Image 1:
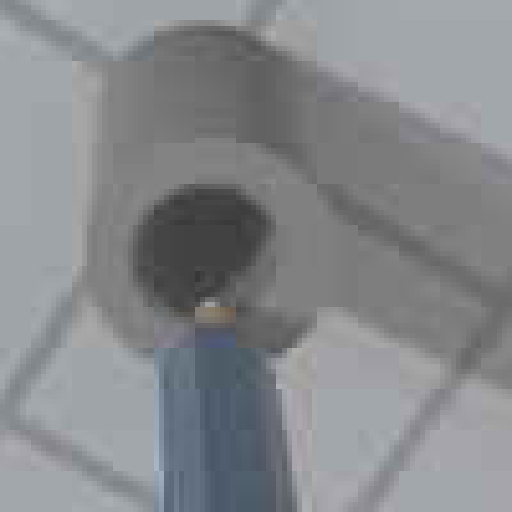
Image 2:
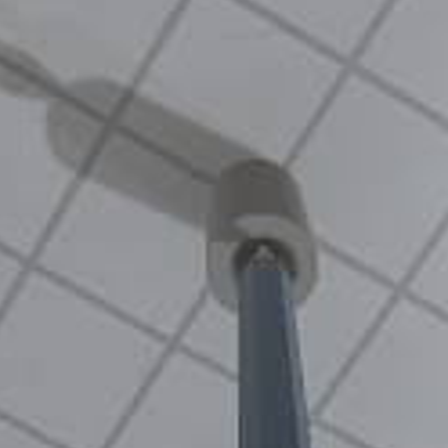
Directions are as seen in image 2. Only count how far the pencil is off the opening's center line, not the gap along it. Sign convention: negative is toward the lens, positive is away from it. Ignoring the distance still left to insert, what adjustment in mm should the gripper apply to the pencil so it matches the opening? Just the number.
4.0
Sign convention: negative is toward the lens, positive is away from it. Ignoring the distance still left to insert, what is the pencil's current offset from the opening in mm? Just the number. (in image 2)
-4.0
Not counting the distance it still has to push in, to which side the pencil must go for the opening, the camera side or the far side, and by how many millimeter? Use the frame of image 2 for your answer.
To the far side, 4.0 mm.
